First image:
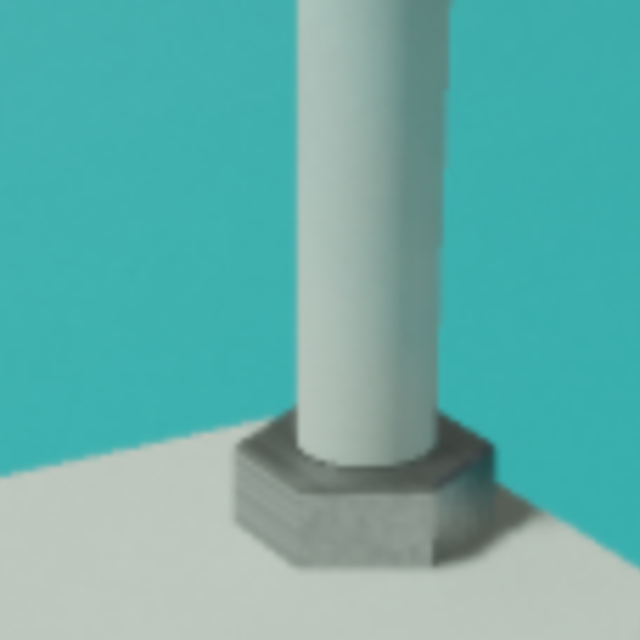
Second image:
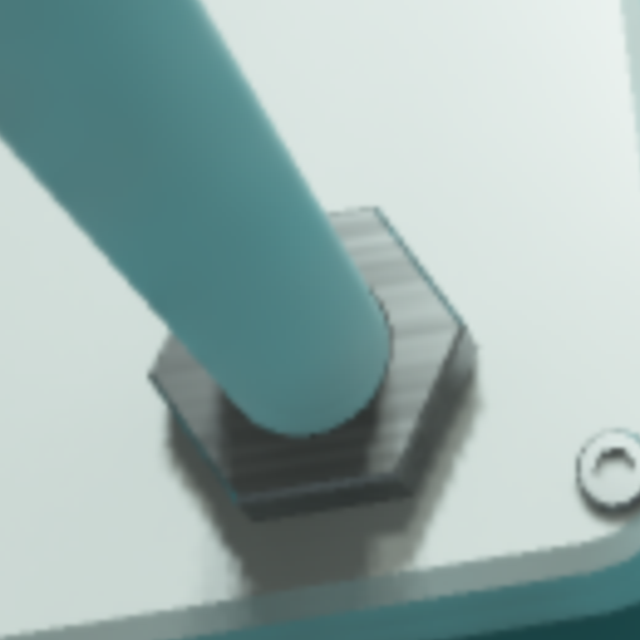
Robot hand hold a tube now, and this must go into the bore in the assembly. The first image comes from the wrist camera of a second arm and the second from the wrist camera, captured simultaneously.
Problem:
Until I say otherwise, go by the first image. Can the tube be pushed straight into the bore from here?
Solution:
Yes. It's lined up and straight, so slide it straight in.
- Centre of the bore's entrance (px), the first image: [364, 442]
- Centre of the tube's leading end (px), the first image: [366, 439]
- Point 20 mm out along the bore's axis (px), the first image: [369, 167]
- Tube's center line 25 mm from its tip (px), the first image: [372, 91]
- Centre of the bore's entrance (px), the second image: [306, 349]
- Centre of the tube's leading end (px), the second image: [305, 350]
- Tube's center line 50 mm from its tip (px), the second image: [122, 96]
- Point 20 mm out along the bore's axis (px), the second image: [246, 265]
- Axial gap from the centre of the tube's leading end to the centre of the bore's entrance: 0.2 mm
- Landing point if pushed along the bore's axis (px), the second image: [306, 351]
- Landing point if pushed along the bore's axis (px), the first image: [366, 441]
